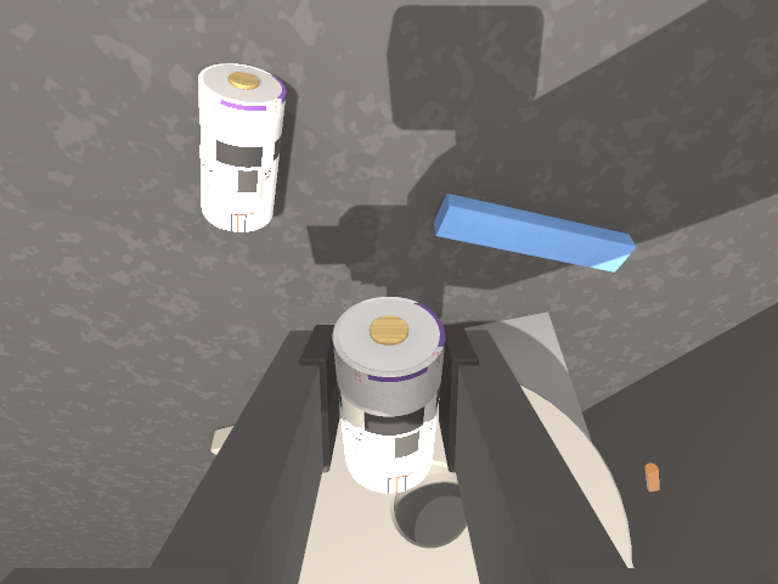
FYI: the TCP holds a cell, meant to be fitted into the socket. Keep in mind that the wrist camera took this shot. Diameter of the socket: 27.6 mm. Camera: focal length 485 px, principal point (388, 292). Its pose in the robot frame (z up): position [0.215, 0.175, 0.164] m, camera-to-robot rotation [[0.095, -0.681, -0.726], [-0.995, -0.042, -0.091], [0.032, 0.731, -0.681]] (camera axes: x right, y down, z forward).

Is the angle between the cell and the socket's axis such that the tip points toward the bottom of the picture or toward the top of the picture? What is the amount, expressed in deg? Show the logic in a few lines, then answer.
Tip at (388, 452)
50 mm back along its center line: (388, 332)
If it were straight, that would be at (329, 359)
The difference has a component of 23.2 px toward the top of the picture
At about 3.59 px/mm, that's 23.2 / 3.59 = 6.5 mm
Its back end leans asin(6.5 / 50) = 7° that way, so its tip points toward the bottom of the picture
Answer: 7° down
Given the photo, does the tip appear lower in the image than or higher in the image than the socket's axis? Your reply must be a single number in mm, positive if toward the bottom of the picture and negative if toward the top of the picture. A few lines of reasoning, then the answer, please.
Tip at (388, 452), socket at (430, 501)
Gap along the axis ≈ 41.3 mm
Pushed straight in, it lands at (419, 500)
Its miss has a component of 2.8 px toward the top of the picture
Scale that way ≈ 2.9 px/mm
Offset = 2.8 / 2.9 = 1.0 mm
Answer: -1.0
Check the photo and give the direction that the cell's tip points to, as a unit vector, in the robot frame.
[-0.99, -0.09, 0.12]
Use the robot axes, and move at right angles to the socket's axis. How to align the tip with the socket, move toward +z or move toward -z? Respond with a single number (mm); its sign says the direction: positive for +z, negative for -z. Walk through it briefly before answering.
Move to the right ≈ 3.8 mm, along [0.36, -0.93, 0.03]
Move toward the bottom of the picture ≈ 1.0 mm, along [-0.01, 0.03, 1.00]
z: 3.8 × 0.03 + 1.0 × 1.0 = 1.1 mm
Answer: 1.1
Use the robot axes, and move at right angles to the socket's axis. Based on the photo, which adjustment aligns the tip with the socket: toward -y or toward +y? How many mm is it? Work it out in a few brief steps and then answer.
Move to the right ≈ 3.8 mm, along [0.36, -0.93, 0.03]
Move toward the bottom of the picture ≈ 1.0 mm, along [-0.01, 0.03, 1.00]
y: 3.8 × -0.93 + 1.0 × 0.03 = -3.5 mm
Answer: 3.5 mm -y
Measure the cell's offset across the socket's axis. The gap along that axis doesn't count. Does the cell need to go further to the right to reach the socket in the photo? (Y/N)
Y
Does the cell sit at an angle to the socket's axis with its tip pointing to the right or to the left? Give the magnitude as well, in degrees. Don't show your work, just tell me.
15° left
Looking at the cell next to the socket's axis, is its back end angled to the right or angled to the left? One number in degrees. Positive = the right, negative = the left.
15
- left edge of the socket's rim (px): (393, 505)
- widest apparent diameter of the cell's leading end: 87 px
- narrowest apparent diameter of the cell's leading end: 78 px
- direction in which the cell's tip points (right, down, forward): [0.00, 0.76, 0.64]
